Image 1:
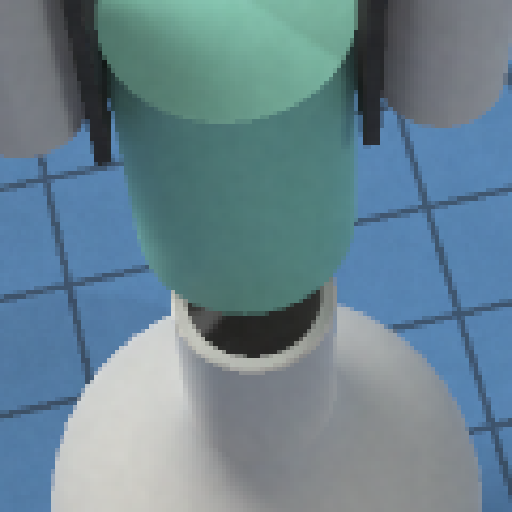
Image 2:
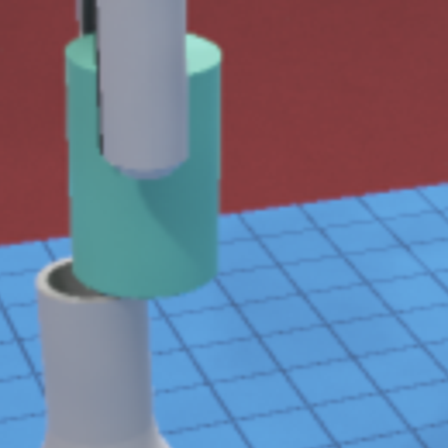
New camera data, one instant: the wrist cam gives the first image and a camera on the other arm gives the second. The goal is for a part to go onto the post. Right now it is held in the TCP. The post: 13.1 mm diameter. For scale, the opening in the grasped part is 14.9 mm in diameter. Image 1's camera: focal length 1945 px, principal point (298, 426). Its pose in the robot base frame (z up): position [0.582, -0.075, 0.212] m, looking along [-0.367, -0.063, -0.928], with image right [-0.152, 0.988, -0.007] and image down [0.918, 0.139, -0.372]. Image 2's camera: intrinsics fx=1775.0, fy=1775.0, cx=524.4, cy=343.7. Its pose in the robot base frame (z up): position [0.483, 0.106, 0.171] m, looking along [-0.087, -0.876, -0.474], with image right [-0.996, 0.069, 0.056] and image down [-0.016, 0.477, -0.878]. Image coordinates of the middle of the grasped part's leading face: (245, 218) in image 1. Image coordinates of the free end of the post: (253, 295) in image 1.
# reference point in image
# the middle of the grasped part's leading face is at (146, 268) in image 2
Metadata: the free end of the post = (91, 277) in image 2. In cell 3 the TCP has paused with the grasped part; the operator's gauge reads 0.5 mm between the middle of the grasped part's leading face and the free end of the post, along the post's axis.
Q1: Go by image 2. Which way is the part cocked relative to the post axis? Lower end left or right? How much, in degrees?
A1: left, 2°
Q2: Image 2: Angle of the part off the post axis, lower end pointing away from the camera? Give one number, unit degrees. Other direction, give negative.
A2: -1
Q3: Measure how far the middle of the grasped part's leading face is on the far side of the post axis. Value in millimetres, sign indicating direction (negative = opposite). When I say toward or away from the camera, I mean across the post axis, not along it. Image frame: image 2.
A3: 0.7
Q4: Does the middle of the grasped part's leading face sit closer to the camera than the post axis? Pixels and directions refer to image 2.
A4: no
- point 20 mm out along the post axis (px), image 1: (245, 169)
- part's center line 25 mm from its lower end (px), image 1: (228, 33)
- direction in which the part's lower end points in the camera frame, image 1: [0.02, 0.41, 0.91]
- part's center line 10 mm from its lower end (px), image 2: (145, 192)
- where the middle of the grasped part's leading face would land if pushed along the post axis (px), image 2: (146, 272)
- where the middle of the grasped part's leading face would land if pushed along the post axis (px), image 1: (246, 221)
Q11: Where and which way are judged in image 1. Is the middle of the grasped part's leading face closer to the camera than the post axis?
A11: no
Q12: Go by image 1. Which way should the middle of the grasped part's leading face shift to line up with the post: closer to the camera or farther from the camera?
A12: closer
